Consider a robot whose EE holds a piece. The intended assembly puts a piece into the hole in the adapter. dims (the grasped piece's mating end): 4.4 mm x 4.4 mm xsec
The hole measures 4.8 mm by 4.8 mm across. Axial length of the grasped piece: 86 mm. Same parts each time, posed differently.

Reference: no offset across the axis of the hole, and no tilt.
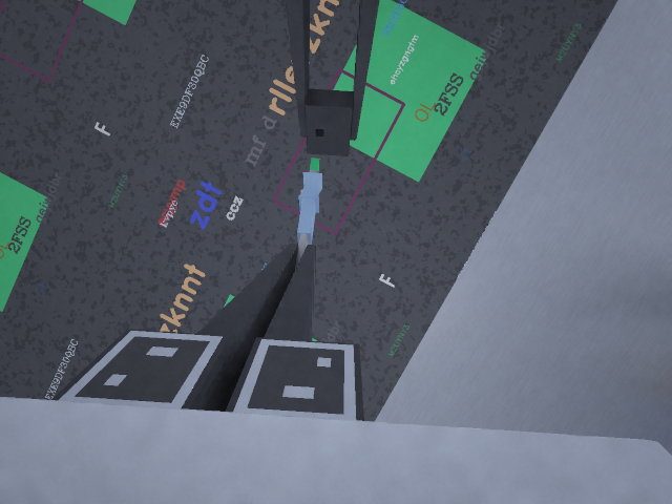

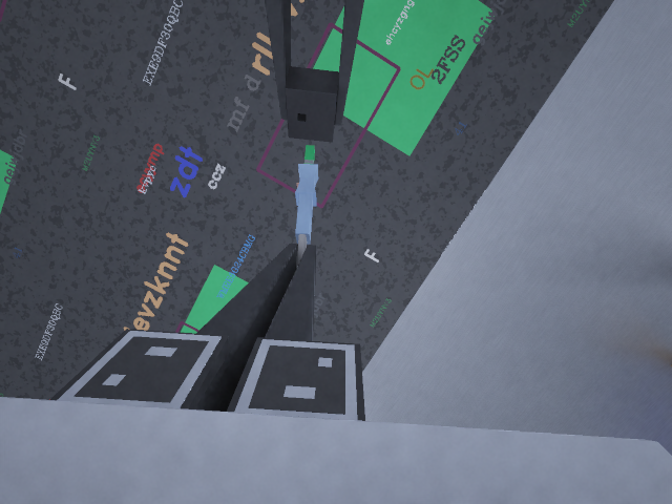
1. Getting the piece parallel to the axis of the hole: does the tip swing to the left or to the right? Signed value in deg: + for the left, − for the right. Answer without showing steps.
-2
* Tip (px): (310, 148)
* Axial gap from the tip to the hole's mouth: 0.021 m
